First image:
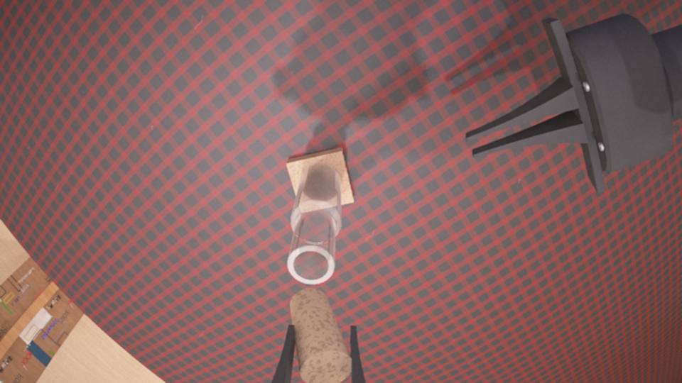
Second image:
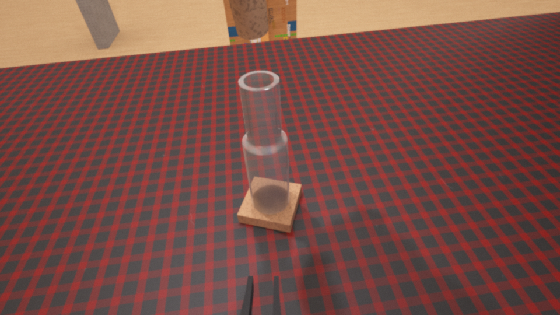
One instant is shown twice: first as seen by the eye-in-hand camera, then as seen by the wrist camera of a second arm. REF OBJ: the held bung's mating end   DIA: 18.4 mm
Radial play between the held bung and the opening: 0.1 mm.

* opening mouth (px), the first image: [310, 265]
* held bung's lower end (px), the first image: [308, 303]
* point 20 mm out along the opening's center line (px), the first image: [308, 290]
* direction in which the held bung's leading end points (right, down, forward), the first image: [-0.23, -0.33, 0.92]
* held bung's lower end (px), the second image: [252, 30]
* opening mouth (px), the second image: [258, 79]
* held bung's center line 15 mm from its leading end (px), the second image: [248, 2]
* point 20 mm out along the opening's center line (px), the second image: [255, 47]
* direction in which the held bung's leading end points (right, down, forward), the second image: [0.09, 0.56, 0.83]
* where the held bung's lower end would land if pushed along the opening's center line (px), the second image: [258, 80]
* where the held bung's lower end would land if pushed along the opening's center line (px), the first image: [312, 265]
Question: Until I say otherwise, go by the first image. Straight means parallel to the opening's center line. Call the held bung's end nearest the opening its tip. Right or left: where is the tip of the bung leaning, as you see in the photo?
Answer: left
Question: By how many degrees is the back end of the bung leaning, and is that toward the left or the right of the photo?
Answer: 12°, toward the right.
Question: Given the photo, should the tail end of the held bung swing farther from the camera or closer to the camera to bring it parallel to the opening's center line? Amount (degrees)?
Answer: farther, 6°
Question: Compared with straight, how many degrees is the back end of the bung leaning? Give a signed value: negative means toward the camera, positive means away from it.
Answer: -6°
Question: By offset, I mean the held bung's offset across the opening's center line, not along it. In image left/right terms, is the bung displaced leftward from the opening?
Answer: No
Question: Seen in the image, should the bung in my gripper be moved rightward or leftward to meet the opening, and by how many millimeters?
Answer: Leftward, 1 mm
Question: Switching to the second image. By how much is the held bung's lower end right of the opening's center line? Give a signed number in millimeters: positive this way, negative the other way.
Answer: 0
